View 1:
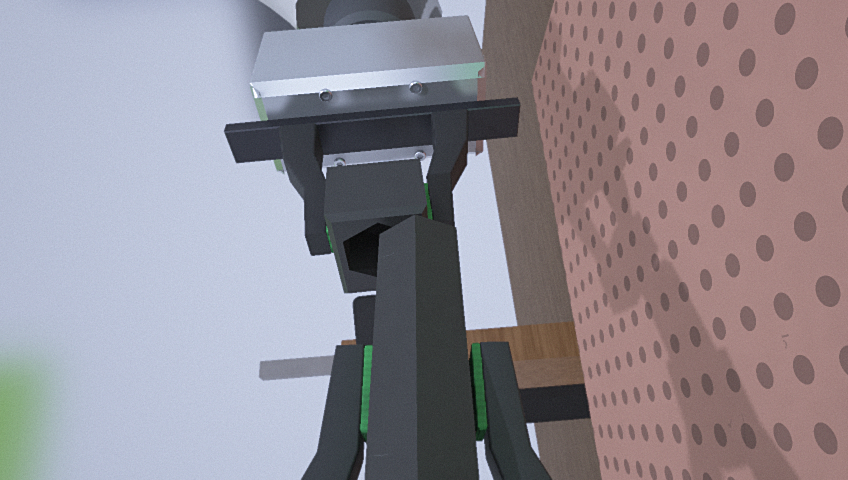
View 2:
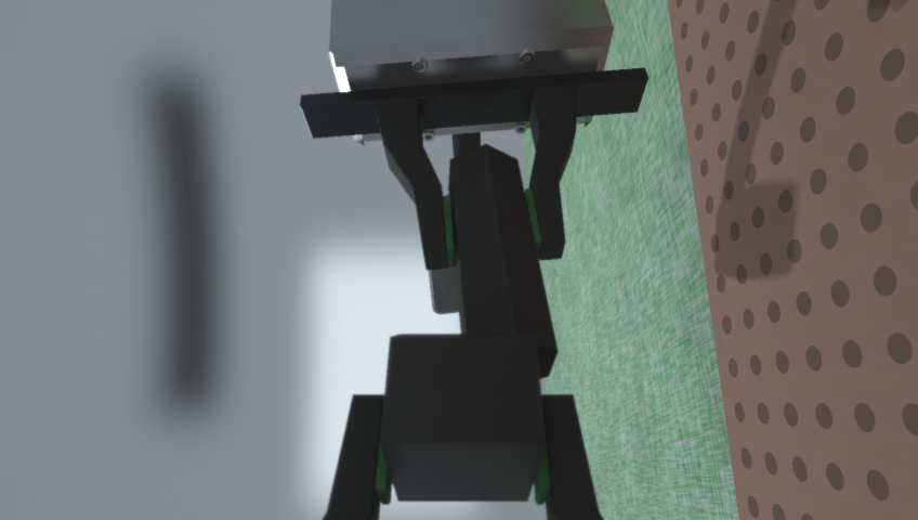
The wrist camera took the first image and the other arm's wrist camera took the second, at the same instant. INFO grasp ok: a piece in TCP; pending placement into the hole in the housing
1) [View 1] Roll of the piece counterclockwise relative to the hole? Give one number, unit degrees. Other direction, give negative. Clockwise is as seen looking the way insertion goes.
+4
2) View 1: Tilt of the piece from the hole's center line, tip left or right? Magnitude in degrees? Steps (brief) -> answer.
Tip at (420,246)
50 mm back along its center line: (423,411)
If it were straight, that would be at (441,411)
The difference has a component of 17.6 px left
At about 4.61 px/mm, that's 17.6 / 4.61 = 3.8 mm
Its tail end leans asin(3.8 / 50) = 4° that way, so its tip points right
=> Right, 4 deg
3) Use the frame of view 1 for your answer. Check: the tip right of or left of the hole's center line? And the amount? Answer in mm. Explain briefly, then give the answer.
Tip at (420,246), hole at (382,252)
Gap along the axis ≈ 5.4 mm
Pushed straight in, it lands at (418,233)
Its miss has a component of 38.1 px right
Scale that way ≈ 3.37 px/mm
Offset = 38.1 / 3.37 = 11.3 mm
=> Right, 11.3 mm
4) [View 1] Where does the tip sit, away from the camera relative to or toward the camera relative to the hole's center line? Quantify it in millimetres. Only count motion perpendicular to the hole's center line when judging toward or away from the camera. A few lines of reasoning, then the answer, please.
View 1: tip at (420,246), hole at (382,252)
View 2: tip at (510,366), hole at (463,373)
Let g be the gap along the axis, d the offset away from view 1's camera, and s the offset to the right in view 1
s ≈ 11.3 mm
In view 1 it looks -1.2 mm out along the axis: 0.73 g + 0.68 d - 0.03 s = -1.2
In view 2 it looks 1.8 mm out along the axis: 0.89 g + 0.45 d + 0.01 s = 1.8
Solving: g = 5.5 mm, d = -7.2 mm
=> Toward, 7.2 mm
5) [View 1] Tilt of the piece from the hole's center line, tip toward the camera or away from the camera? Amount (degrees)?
Away, 1 deg
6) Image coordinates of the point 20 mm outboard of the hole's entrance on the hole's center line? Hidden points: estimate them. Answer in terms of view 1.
(385,305)
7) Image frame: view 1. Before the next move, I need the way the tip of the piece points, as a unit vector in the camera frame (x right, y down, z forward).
[-0.02, -0.71, 0.71]
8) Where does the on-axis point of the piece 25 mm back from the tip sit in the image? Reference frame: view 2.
(498,284)
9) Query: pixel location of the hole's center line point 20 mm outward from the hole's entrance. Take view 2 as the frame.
(463,301)
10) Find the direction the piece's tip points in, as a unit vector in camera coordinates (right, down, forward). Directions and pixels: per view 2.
[0.08, 0.77, -0.63]
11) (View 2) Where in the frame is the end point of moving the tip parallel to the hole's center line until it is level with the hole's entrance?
(511,386)
